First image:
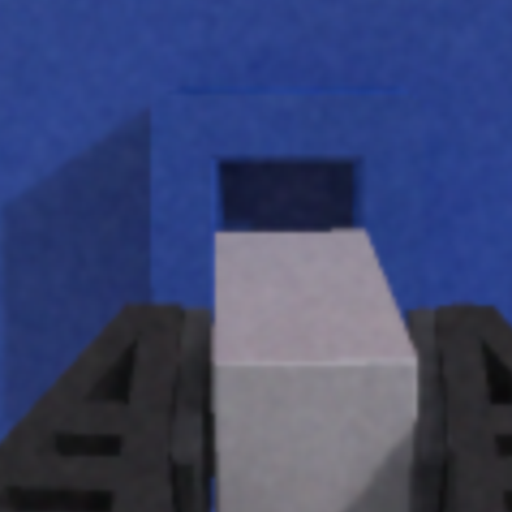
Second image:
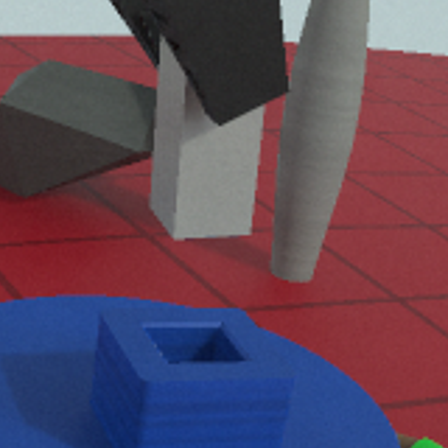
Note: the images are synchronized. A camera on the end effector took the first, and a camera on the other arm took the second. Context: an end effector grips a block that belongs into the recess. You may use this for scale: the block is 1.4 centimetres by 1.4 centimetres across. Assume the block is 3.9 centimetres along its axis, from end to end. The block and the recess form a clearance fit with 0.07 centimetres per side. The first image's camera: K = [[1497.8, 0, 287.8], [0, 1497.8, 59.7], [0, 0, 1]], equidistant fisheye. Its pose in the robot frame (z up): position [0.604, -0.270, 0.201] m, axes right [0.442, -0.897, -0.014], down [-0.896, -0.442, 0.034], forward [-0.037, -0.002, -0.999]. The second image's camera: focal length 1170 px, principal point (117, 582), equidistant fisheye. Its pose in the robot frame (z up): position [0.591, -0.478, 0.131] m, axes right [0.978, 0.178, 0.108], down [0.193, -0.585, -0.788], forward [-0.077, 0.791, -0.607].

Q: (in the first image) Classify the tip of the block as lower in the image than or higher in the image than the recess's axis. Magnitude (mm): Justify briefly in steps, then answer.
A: Tip at (290, 302), recess at (286, 231)
Gap along the axis ≈ 24.4 mm
Pushed straight in, it lands at (293, 259)
Its miss has a component of 28.9 px toward the bottom of the picture
Scale that way ≈ 8.91 px/mm
Offset = 28.9 / 8.91 = 3.2 mm
Answer: 3.2 mm lower

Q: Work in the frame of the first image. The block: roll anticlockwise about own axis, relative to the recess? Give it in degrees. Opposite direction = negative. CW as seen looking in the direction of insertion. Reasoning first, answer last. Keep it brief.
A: Across its tip, its midline runs from (216, 303) to (364, 301)
Matched to the recess, that would run from (216, 303) to (364, 301)
So it's rolled about 0°
Answer: 0

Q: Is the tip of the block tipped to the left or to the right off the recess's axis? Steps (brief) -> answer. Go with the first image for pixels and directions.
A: Tip at (290, 302)
30 mm back along its center line: (308, 411)
If it were straight, that would be at (285, 380)
The difference has a component of 22.8 px to the right
At about 13.32 px/mm, that's 22.8 / 13.32 = 1.7 mm
Its rear end leans asin(1.7 / 30) = 3° that way, so its tip points to the left
Answer: Left

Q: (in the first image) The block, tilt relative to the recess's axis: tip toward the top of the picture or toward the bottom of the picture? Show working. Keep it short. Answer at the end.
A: Tip at (290, 302)
30 mm back along its center line: (308, 411)
If it were straight, that would be at (285, 380)
The difference has a component of 31.2 px toward the bottom of the picture
At about 12.77 px/mm, that's 31.2 / 12.77 = 2.4 mm
Its rear end leans asin(2.4 / 30) = 5° that way, so its tip points toward the top of the picture
Answer: Up

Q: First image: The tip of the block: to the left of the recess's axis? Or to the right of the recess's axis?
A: Right

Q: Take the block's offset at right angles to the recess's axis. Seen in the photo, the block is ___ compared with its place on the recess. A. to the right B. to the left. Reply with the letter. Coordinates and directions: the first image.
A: A

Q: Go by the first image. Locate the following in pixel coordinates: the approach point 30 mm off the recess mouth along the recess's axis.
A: (281, 279)

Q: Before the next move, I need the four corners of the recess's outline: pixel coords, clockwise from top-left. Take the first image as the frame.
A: (217, 161), (356, 161), (355, 299), (217, 298)

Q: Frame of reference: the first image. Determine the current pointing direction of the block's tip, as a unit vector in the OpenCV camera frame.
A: [-0.04, -0.12, 0.99]

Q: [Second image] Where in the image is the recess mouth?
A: (195, 341)

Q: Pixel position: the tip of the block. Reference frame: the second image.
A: (199, 221)

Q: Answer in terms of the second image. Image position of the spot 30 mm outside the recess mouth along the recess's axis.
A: (219, 191)

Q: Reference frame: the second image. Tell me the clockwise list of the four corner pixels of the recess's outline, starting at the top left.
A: (144, 324), (219, 323), (248, 359), (169, 361)

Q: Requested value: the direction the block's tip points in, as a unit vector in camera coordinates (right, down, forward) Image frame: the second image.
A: [-0.05, 0.74, 0.67]

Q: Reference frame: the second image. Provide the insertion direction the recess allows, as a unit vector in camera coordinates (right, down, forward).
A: [-0.11, 0.79, 0.61]

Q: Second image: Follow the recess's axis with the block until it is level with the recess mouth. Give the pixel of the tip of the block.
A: (180, 343)

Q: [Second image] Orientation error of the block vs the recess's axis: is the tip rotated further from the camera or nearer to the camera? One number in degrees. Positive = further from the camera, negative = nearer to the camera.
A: +5
